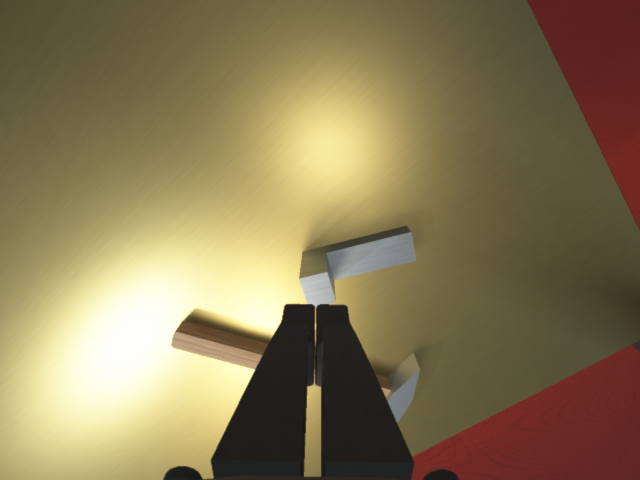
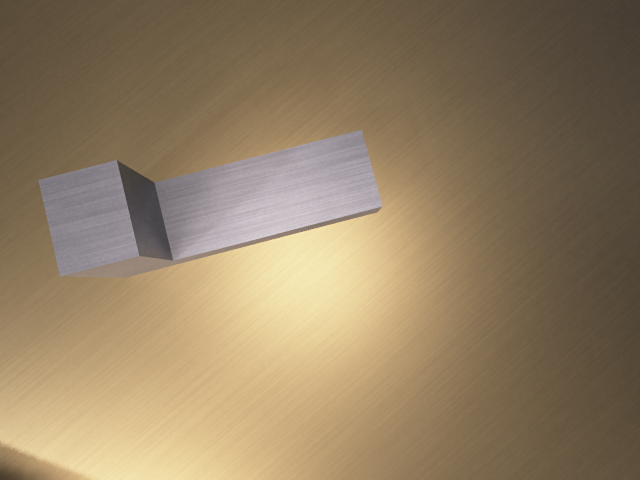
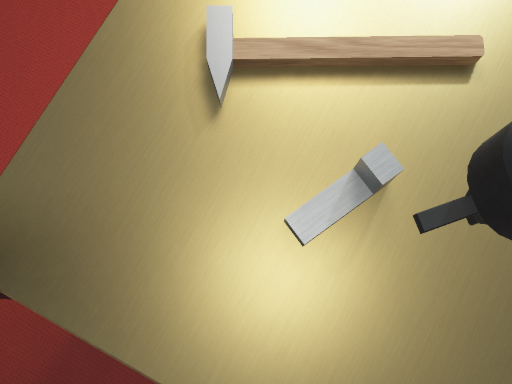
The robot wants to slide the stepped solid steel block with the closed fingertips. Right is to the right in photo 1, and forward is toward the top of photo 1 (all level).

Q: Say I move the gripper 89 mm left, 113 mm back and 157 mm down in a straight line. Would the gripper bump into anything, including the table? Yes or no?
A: No
